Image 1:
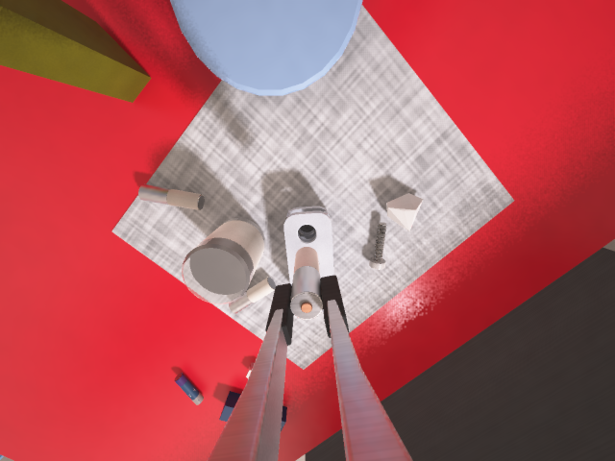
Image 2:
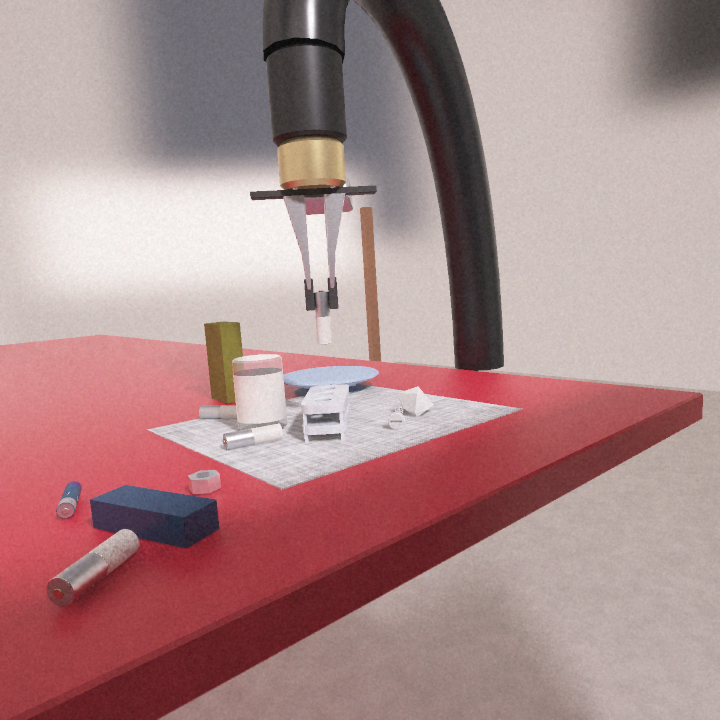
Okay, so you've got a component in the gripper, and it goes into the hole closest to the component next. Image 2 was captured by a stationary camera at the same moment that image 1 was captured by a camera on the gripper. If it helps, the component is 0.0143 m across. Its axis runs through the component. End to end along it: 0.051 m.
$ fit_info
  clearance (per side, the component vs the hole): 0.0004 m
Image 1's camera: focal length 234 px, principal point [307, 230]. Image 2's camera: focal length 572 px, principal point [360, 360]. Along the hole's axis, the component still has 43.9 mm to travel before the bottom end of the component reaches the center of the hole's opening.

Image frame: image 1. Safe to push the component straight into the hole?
Yes. It's lined up and straight, so push it straight in.
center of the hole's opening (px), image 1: [306, 233]
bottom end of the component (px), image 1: [306, 256]
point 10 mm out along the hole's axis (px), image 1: [306, 238]
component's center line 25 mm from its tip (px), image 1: [306, 276]
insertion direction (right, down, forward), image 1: [0.00, -0.32, 0.95]
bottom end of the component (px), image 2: [324, 343]
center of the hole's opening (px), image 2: [327, 388]
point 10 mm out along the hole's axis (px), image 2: [327, 378]
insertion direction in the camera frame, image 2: [0.06, 0.99, 0.14]
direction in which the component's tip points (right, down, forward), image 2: [0.06, 0.99, 0.14]
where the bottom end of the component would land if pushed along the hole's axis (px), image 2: [327, 388]
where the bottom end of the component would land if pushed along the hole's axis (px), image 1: [306, 233]
